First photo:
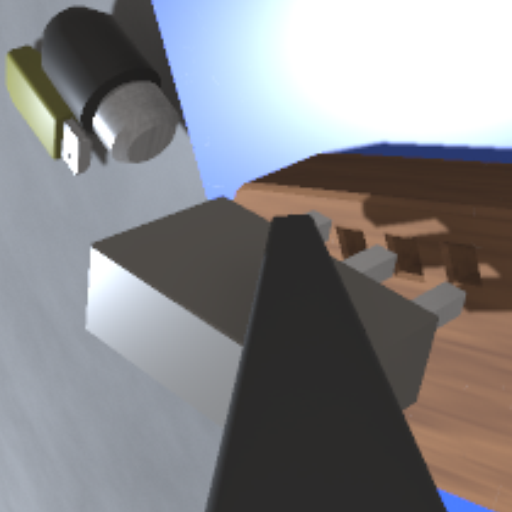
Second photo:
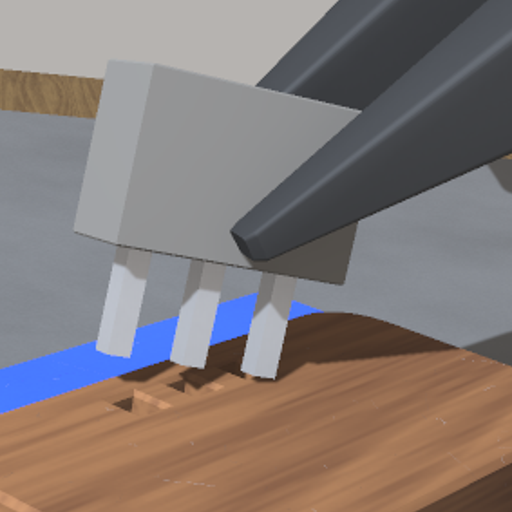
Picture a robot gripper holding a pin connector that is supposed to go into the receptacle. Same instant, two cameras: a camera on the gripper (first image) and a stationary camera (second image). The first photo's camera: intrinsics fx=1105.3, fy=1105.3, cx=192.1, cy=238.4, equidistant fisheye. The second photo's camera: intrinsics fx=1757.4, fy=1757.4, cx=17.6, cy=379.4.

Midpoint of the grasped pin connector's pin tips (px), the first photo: (384, 260)
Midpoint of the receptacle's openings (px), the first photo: (404, 257)
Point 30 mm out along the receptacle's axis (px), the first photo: (233, 341)
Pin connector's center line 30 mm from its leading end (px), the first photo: (240, 331)
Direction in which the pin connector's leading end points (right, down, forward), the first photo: [0.71, -0.28, 0.64]
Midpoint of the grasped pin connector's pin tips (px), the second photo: (186, 364)
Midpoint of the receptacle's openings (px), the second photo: (190, 384)
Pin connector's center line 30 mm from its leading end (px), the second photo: (232, 153)
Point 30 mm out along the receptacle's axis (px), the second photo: (222, 179)
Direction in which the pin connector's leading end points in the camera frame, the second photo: [-0.20, 0.97, 0.14]
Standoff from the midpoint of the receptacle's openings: 3.0 mm
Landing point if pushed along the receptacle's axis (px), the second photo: (183, 383)
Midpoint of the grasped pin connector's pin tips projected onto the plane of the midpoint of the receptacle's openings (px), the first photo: (400, 252)
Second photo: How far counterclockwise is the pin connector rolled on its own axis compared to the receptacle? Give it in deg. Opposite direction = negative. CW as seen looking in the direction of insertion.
-25
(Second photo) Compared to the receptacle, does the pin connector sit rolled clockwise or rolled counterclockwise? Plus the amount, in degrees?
Clockwise, 25°
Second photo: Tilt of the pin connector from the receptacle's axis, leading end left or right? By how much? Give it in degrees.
Left, 3°
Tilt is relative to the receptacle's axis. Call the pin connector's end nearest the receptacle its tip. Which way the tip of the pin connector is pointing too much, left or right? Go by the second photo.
It points too much to the left.
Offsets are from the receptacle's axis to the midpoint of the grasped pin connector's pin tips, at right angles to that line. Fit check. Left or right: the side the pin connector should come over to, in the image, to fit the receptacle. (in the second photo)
Right
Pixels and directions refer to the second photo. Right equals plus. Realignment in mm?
1.0 mm
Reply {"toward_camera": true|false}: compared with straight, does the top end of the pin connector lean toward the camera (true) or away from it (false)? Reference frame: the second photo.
{"toward_camera": false}
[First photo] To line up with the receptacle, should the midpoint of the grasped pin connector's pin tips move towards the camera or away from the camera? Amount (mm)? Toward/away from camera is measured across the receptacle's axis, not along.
Towards, 0.5 mm
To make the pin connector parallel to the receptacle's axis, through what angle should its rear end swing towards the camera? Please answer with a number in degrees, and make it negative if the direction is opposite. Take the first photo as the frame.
-15
